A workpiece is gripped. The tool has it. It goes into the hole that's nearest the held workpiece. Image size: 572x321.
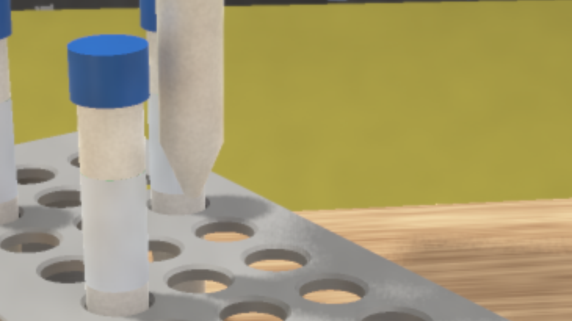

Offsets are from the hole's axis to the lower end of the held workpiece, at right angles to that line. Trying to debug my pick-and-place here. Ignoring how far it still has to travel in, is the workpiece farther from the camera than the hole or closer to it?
Closer
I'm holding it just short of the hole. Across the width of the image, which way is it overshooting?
To the left.
